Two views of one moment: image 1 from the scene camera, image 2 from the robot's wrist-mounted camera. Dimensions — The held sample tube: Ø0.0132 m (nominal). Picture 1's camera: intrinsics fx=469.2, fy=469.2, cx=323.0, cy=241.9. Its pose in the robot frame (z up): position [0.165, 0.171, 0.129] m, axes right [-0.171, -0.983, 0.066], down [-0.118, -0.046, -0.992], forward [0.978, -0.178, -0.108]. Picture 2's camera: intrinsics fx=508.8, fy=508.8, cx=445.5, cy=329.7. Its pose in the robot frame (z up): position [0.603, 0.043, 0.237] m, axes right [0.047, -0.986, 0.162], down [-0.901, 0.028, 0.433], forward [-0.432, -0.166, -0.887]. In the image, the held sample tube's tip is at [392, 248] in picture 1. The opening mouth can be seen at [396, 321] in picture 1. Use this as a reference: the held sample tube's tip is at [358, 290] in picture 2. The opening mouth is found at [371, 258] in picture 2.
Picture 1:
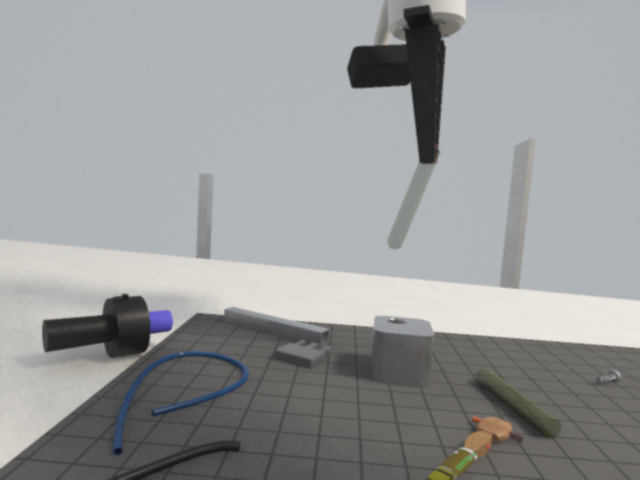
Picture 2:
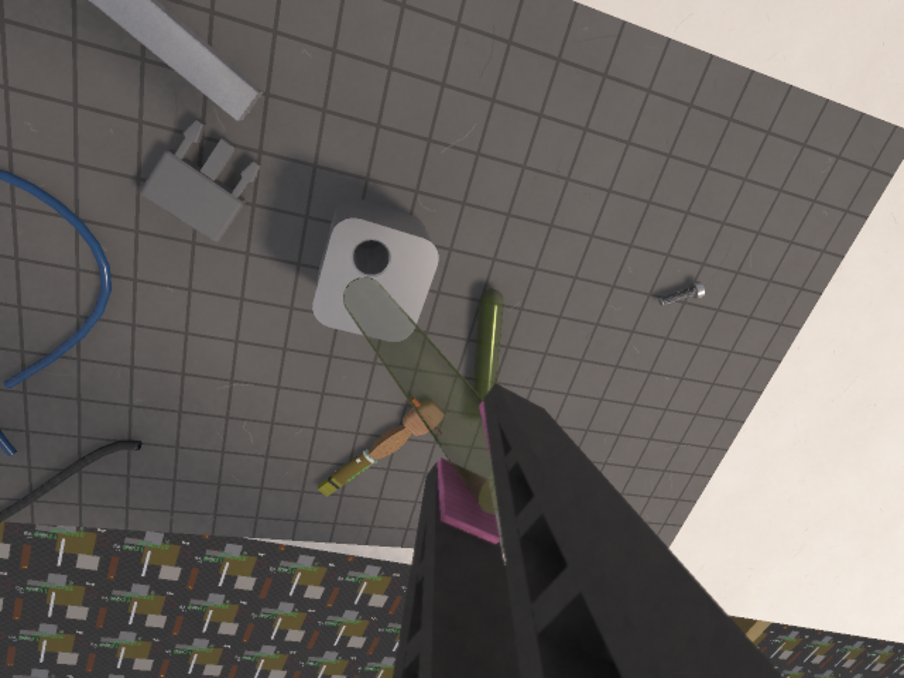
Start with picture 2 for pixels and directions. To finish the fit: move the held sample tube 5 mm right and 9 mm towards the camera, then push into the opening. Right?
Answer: Not yet. That move goes the wrong way. Swing the held sample tube's tail end 17 degrees left and 4 degrees towards the camera, pivoting on its tip. Move the held sample tube 5 mm right and 9 mm away from the camera. Then push it straight in.
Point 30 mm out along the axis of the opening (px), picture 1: [399, 286]
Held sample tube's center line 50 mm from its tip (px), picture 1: [414, 193]
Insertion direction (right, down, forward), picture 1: [-0.07, 0.99, 0.11]
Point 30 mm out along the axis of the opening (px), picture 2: [373, 282]
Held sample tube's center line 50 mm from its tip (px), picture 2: [422, 372]
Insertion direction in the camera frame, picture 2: [-0.16, -0.43, 0.89]
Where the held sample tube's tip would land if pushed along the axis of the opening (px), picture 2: [357, 238]
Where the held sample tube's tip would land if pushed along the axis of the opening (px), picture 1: [386, 318]
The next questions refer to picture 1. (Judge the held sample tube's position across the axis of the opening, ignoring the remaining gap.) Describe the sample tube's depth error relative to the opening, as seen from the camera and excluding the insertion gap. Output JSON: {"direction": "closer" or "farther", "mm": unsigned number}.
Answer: {"direction": "farther", "mm": 6}
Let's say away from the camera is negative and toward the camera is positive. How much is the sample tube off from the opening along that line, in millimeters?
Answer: -6 mm
